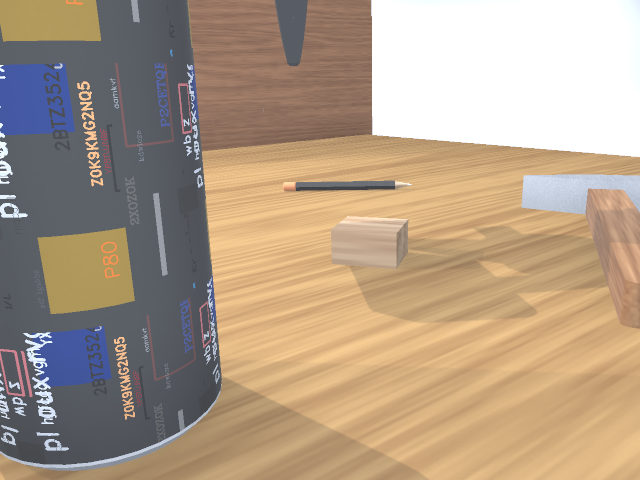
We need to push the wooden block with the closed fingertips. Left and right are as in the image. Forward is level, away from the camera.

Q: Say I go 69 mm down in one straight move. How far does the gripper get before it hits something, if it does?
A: All the way
